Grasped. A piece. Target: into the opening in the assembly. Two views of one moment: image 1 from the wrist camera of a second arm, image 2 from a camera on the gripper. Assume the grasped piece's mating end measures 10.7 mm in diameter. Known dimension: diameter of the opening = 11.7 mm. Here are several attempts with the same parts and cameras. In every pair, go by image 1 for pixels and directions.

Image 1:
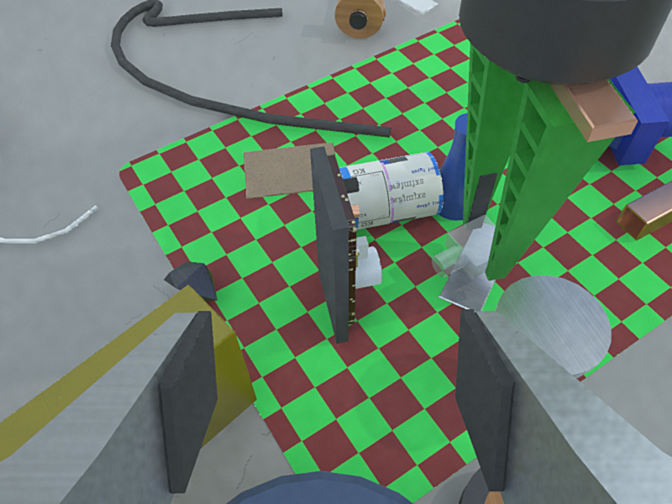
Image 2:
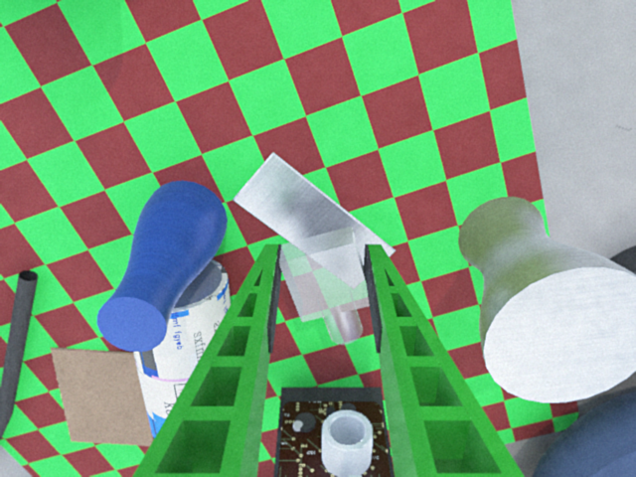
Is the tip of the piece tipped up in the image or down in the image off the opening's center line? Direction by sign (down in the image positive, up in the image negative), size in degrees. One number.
14

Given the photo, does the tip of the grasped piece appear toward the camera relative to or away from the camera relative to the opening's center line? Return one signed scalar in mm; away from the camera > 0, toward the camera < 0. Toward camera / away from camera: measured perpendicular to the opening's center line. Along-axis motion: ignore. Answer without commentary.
10.8
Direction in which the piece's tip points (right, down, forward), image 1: [-0.87, 0.41, -0.27]
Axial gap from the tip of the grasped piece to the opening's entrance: 29.7 mm

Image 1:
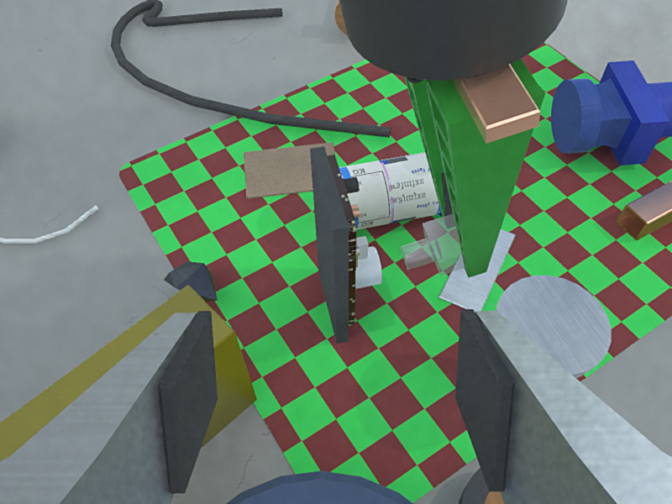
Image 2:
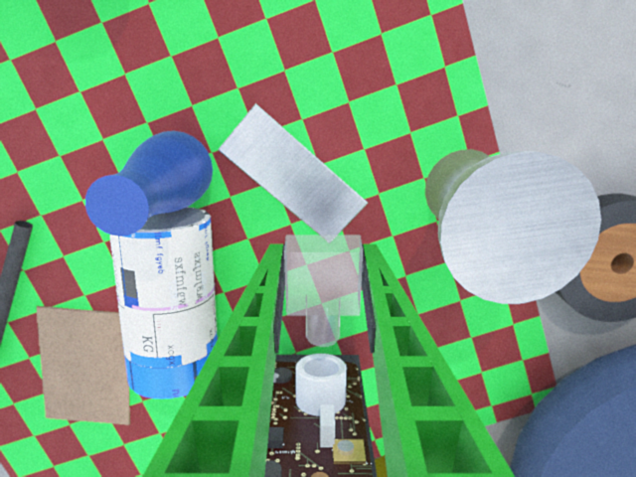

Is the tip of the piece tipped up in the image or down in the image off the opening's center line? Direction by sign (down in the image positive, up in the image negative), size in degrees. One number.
6

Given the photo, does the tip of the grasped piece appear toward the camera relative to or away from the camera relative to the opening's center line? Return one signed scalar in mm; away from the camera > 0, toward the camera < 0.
-1.7
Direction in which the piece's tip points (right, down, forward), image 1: [-0.95, 0.30, 0.04]
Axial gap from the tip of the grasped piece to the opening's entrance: 12.2 mm

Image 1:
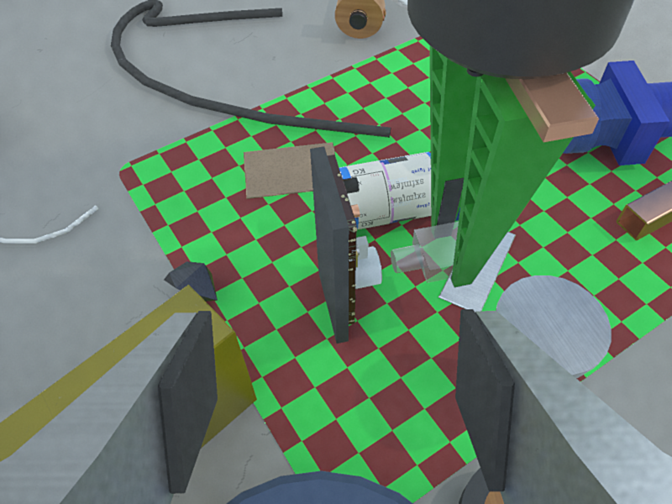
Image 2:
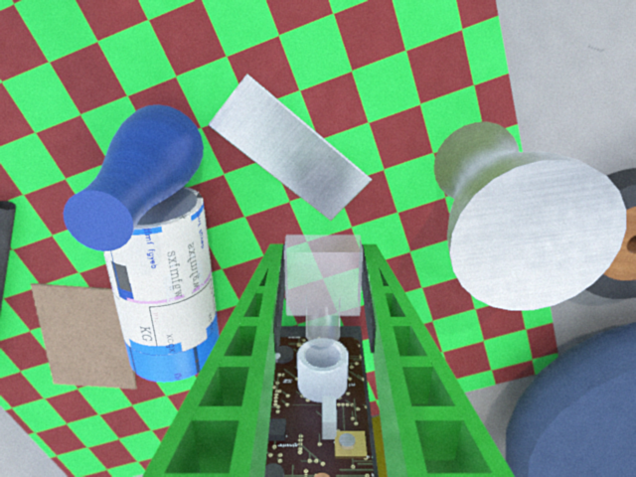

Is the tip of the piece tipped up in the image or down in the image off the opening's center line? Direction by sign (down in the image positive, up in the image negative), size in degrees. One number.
0

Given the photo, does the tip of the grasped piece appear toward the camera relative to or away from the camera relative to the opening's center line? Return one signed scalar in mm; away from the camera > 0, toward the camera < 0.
0.0
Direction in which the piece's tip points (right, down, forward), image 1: [-0.97, 0.19, -0.12]
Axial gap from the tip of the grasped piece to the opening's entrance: 7.5 mm

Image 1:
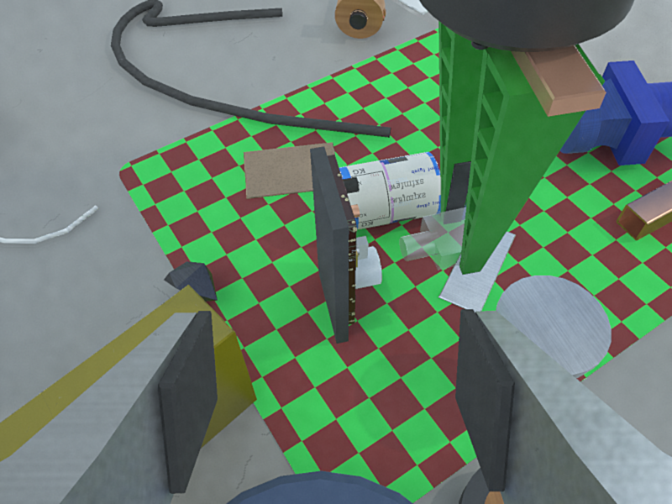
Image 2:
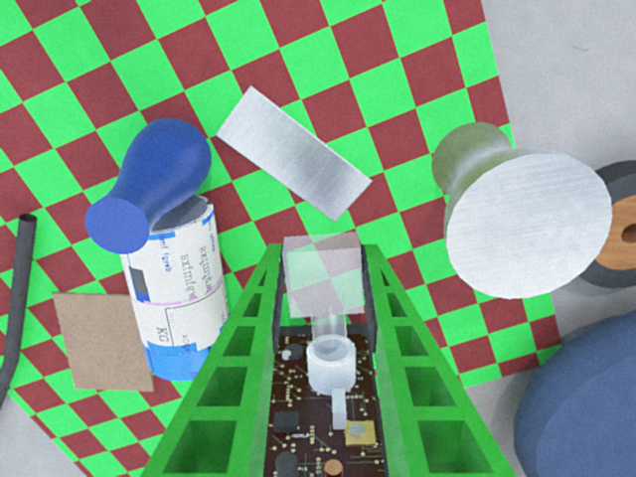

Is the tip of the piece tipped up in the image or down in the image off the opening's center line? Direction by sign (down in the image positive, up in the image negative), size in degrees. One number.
2

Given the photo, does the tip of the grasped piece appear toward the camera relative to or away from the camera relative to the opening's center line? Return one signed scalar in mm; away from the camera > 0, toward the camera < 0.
-6.4
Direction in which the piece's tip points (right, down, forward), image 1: [-0.96, 0.21, -0.16]
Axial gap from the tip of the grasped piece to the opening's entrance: 11.4 mm
